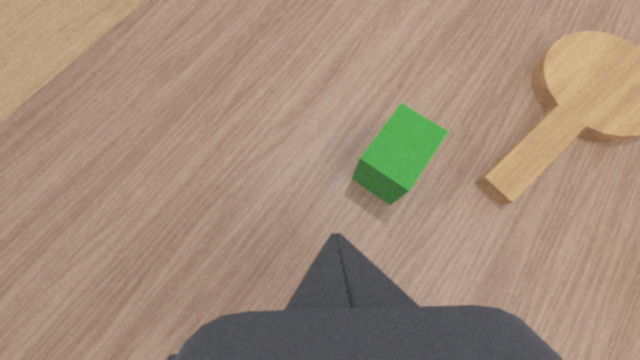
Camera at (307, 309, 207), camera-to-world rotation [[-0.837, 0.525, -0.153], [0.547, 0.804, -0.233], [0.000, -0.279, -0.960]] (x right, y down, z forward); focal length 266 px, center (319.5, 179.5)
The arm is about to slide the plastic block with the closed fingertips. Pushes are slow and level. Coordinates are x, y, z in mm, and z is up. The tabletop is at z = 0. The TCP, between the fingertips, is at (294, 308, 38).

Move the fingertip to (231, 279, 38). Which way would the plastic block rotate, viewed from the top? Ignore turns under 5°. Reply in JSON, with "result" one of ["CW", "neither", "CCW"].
{"result": "CW"}

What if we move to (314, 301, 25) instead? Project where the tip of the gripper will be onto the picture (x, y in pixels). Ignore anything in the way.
(304, 252)

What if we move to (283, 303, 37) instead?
(345, 226)
